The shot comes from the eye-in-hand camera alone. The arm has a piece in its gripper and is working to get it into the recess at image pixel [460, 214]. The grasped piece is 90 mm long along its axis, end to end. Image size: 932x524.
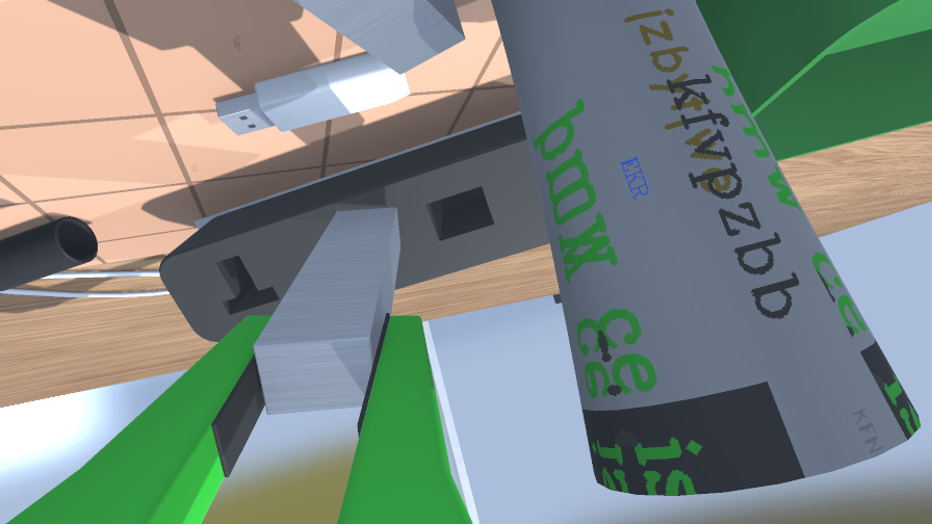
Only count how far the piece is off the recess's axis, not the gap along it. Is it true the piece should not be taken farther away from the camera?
Yes

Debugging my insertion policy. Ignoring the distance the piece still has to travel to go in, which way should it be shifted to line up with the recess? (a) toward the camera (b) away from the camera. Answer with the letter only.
a

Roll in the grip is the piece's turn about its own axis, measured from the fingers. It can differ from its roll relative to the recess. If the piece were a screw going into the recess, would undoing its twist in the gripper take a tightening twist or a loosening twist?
It would take a tightening twist of 3 degrees.

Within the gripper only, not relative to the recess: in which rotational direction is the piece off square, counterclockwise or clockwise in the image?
Counterclockwise

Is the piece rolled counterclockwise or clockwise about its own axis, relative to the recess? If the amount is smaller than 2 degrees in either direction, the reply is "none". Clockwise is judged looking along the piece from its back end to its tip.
clockwise

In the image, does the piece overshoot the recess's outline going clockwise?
Yes.

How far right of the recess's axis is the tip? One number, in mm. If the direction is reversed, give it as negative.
-27.7

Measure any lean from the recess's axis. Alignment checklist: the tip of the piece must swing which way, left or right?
right

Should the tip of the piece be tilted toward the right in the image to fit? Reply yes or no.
yes

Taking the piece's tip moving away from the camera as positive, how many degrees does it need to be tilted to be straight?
-6°
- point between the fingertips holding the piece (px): (337, 335)
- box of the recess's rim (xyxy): [425, 186, 494, 241]
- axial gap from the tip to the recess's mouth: 9.0 mm
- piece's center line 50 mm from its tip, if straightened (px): (335, 304)
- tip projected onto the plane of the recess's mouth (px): (373, 219)
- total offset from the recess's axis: 29.2 mm
